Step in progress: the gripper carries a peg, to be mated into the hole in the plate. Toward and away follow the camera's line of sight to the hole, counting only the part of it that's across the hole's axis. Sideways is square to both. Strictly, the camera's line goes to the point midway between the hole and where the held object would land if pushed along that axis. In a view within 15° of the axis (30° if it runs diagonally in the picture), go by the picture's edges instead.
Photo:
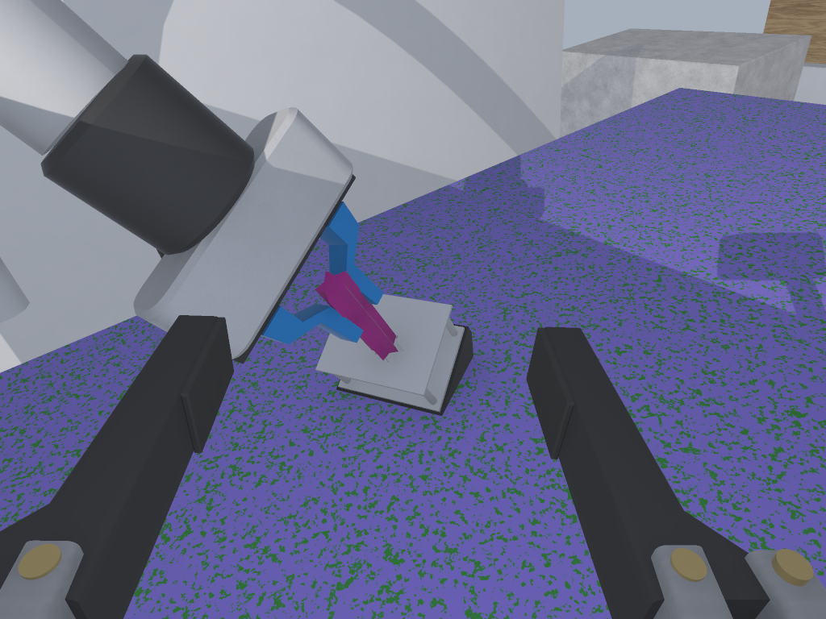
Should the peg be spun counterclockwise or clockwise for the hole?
Counterclockwise

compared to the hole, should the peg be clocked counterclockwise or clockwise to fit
counterclockwise

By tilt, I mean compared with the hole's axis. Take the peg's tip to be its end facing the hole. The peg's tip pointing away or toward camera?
away

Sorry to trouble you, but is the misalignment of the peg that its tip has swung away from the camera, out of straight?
Yes

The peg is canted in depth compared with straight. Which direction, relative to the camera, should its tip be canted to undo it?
Toward the camera
